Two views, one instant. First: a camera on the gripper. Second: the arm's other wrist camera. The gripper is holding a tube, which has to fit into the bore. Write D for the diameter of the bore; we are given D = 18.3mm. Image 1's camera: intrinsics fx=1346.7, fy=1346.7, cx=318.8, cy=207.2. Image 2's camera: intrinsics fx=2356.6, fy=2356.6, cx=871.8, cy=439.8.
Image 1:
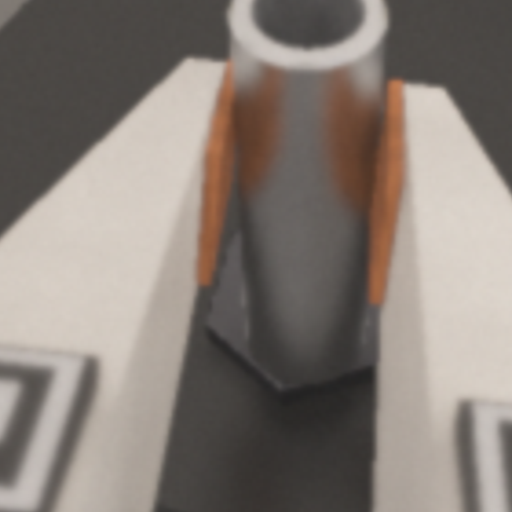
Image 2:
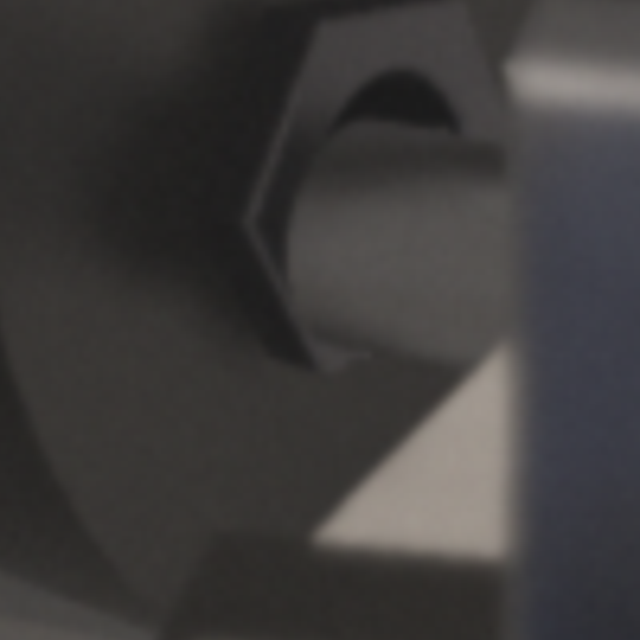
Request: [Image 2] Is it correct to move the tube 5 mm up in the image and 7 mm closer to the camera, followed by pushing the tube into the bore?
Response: No. That move goes the wrong way. Tilt the tube's back end 4° down in the image and 8° closer to the camera, pivoting on its leading end. Shift the tube 5 mm up in the image and 7 mm farther from the camera. Then slide it straight in.
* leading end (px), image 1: (305, 333)
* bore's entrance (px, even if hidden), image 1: (307, 293)
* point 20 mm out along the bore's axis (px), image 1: (305, 228)
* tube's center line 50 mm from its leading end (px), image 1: (307, 100)
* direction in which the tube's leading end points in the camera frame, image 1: [-0.01, 0.64, 0.77]
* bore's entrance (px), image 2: (395, 184)
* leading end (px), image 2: (355, 234)
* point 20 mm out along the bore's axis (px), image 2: (593, 235)
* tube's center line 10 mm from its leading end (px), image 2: (467, 256)
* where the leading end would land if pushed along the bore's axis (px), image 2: (323, 225)
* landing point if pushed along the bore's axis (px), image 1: (306, 343)

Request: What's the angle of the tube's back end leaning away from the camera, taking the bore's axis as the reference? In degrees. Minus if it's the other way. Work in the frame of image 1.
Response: 8
